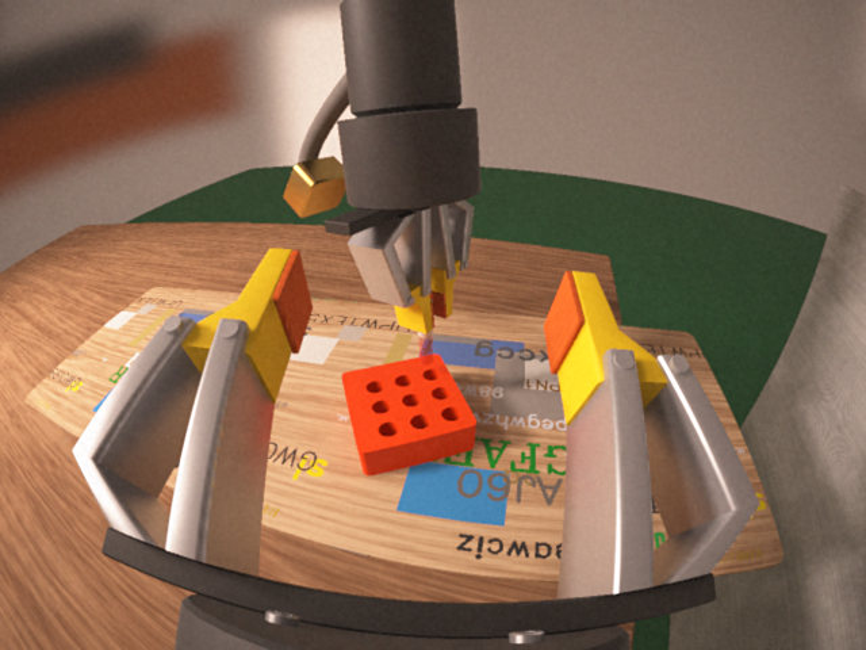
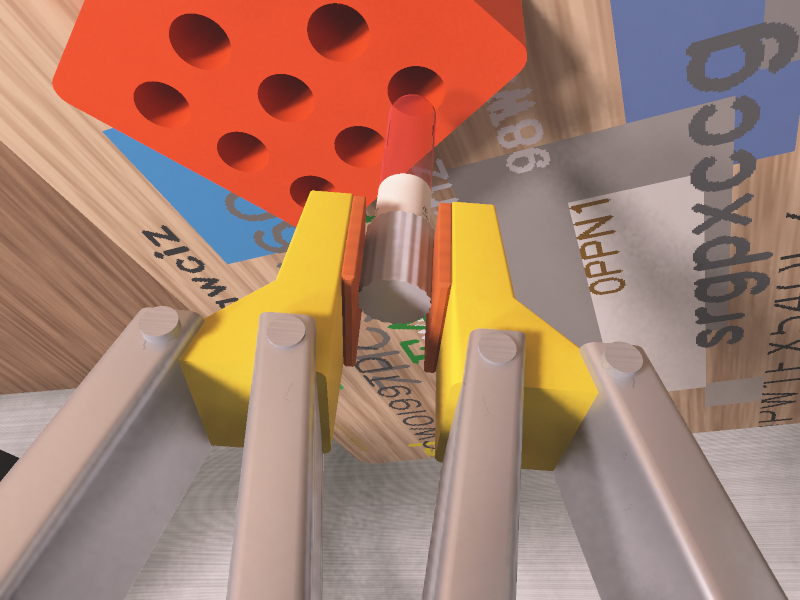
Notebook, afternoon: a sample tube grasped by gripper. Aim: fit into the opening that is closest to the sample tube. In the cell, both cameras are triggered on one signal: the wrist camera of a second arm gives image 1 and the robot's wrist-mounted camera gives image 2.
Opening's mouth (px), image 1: (431, 374)
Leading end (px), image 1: (426, 360)
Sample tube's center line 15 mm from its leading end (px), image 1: (425, 343)
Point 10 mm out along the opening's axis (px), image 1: (431, 363)
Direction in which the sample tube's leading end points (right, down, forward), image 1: [0.03, 0.83, 0.55]
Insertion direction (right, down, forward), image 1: [0.02, 0.84, 0.54]
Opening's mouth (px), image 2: (416, 91)
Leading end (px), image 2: (412, 112)
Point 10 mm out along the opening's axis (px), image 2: (414, 122)
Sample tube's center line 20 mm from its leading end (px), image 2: (405, 182)
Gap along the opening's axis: 11.2 mm
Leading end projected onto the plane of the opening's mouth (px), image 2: (415, 78)
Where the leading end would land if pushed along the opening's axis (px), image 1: (427, 373)
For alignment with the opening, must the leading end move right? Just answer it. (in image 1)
Yes
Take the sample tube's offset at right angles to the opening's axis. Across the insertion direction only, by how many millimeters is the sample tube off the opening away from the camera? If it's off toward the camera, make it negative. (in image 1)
+1.6 mm
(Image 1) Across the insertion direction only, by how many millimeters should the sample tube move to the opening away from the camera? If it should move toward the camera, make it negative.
-1.6 mm
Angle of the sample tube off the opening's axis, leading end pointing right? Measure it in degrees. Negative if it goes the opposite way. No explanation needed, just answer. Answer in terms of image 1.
+1
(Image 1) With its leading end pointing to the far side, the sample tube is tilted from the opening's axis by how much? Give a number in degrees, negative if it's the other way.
+1
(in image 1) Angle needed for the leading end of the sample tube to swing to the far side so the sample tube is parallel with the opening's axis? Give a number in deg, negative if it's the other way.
-1
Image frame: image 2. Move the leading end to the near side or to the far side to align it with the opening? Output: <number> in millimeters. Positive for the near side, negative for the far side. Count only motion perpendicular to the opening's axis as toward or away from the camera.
-3.3
